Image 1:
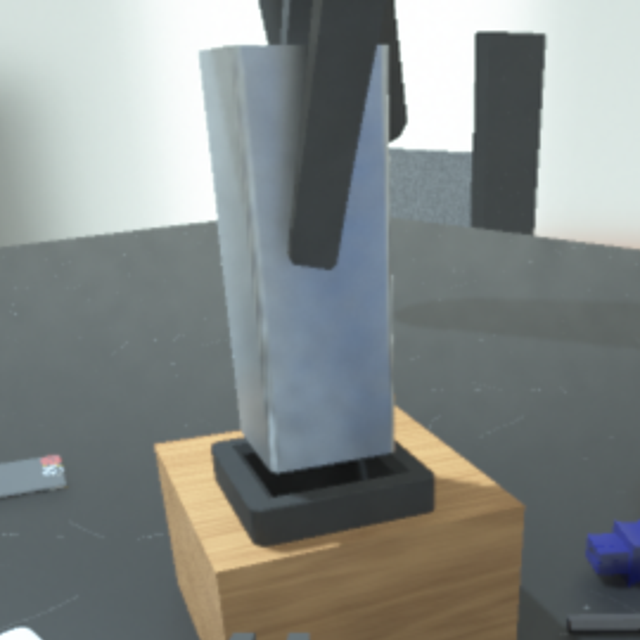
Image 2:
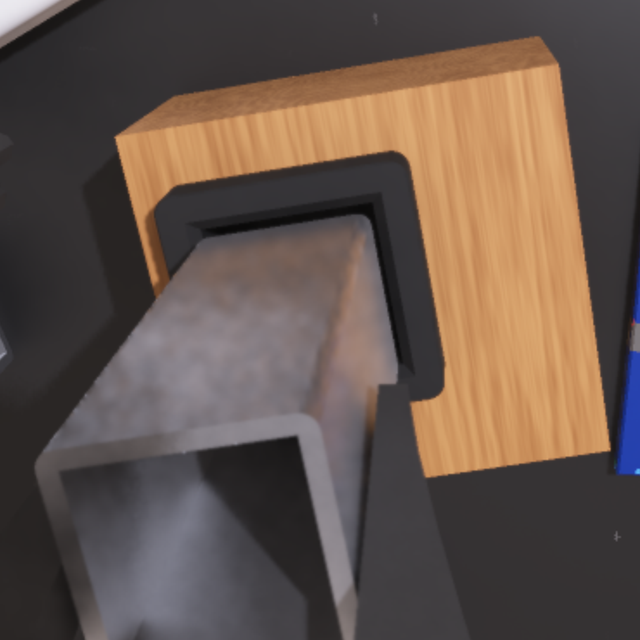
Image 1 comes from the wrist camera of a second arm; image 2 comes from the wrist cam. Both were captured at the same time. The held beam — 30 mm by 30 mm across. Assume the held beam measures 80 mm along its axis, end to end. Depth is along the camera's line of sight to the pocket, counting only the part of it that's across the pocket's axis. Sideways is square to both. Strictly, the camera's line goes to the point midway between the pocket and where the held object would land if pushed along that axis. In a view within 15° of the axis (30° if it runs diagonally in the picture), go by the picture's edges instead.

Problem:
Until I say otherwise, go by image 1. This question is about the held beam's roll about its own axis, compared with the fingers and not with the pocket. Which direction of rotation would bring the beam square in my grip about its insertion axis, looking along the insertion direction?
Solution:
Clockwise
